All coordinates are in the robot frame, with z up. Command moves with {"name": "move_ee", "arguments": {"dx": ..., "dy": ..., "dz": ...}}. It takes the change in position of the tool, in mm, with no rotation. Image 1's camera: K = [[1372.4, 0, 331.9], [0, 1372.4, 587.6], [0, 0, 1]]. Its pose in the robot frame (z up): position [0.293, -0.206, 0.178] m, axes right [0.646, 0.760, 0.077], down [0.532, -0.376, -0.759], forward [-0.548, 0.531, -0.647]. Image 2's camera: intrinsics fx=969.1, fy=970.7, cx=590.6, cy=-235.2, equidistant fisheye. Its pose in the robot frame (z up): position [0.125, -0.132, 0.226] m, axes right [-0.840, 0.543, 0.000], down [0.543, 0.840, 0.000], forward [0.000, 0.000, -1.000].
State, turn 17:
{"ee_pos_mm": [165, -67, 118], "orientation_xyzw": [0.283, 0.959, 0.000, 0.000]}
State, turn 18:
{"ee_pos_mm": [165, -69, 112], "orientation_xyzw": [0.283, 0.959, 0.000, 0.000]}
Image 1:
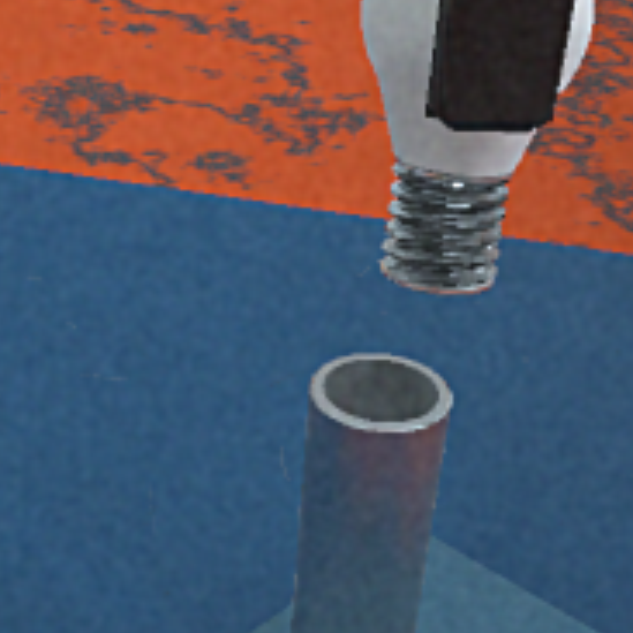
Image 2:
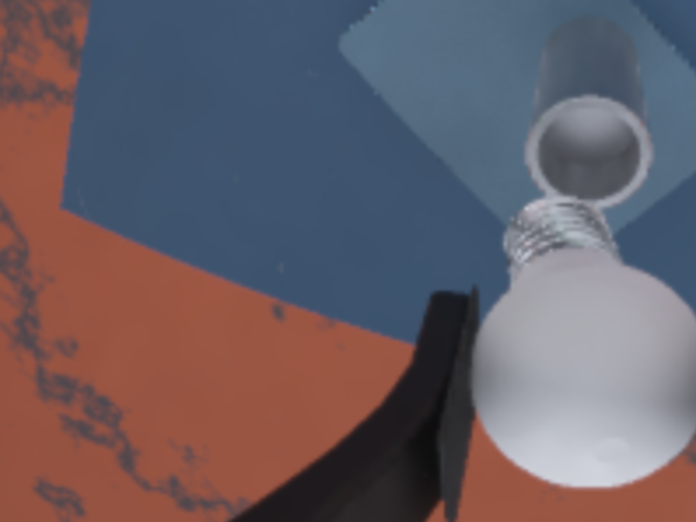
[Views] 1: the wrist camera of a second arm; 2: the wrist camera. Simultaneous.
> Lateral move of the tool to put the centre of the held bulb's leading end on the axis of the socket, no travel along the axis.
{"name": "move_ee", "arguments": {"dx": -7, "dy": -2, "dz": 0}}
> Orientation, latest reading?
[0.283, 0.959, 0.000, 0.000]
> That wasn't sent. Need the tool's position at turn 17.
[165, -67, 118]
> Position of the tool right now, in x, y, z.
[165, -69, 112]
